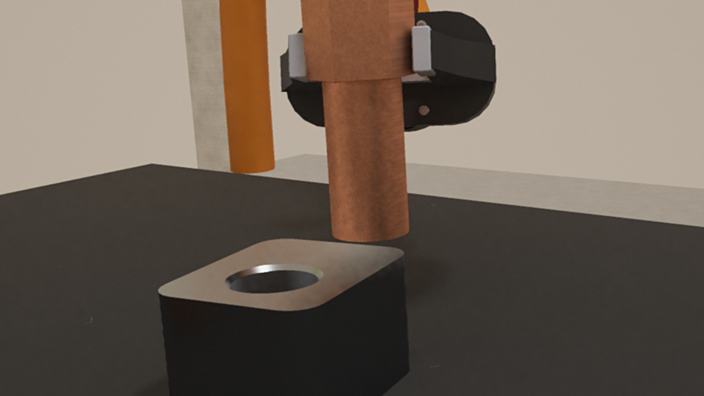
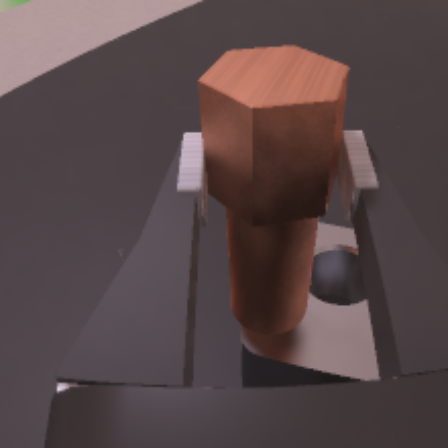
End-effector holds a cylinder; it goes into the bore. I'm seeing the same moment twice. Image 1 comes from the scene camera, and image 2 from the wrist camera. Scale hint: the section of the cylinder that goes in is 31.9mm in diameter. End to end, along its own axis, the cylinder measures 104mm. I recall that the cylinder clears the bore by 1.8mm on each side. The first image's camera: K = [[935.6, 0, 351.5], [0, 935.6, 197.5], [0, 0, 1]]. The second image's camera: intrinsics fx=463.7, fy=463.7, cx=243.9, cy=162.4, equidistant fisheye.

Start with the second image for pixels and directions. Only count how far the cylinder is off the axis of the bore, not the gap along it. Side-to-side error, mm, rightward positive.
-30 mm

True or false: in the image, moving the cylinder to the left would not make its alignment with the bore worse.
False

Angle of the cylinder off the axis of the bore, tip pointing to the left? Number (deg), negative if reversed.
0

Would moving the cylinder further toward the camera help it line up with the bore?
No

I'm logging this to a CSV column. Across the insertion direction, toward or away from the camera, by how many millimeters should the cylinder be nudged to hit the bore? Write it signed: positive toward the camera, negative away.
-32
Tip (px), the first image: [370, 231]
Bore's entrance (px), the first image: [273, 278]
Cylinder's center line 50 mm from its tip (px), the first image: [363, 111]
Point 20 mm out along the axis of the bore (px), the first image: [269, 229]
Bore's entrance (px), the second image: [339, 273]
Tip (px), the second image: [269, 303]
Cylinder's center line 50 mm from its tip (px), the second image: [272, 215]
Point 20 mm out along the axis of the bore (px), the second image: [345, 244]
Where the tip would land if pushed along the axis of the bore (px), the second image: [268, 319]
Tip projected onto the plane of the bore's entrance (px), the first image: [372, 259]
